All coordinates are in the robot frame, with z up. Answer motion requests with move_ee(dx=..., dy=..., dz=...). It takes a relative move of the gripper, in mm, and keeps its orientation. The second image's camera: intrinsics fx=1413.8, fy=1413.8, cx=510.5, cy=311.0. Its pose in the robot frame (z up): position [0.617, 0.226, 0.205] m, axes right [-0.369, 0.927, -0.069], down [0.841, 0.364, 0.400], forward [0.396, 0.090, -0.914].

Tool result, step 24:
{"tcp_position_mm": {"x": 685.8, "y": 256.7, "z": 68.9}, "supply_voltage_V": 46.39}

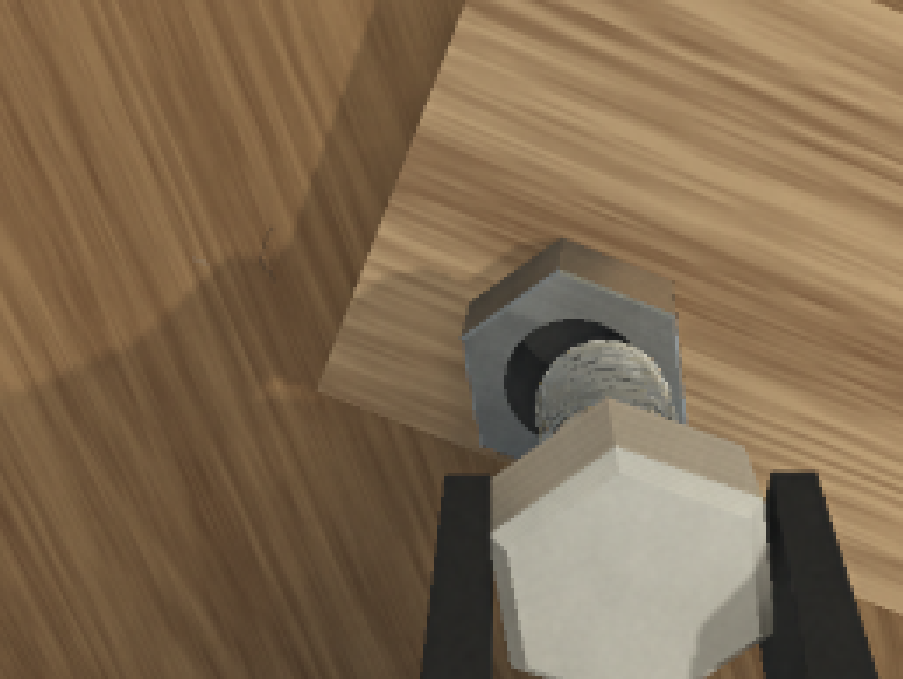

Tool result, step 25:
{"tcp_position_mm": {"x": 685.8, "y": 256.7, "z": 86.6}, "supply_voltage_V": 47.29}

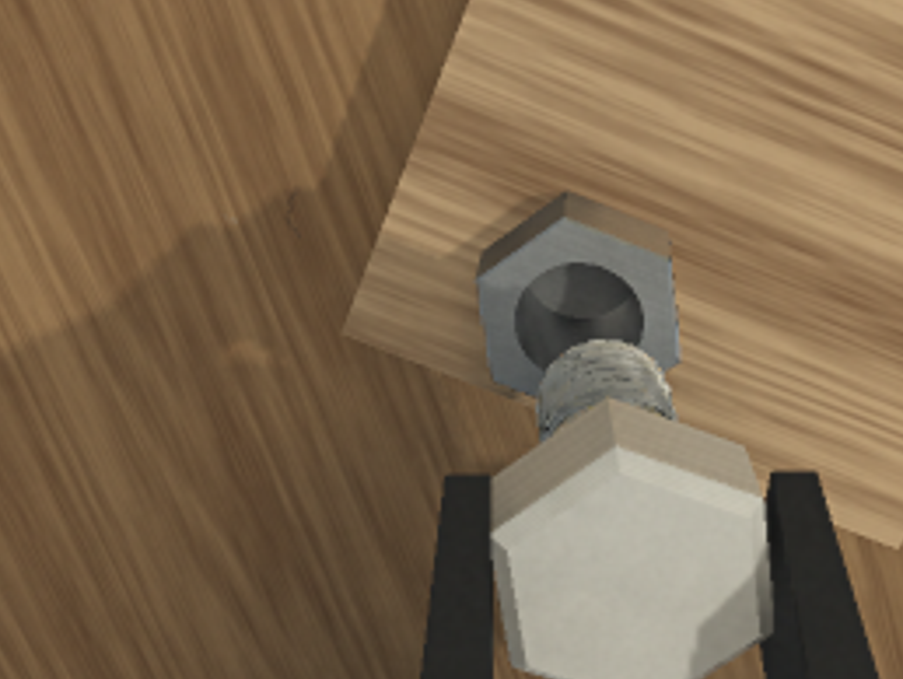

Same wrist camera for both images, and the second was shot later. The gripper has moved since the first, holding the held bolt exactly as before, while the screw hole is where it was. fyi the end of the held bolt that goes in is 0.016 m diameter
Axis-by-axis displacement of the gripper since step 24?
{"x": 0.0, "y": 0.0, "z": 17.7}
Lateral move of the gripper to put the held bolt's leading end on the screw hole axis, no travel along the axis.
move_ee(dx=0.6, dy=-3.4, dz=0.0)
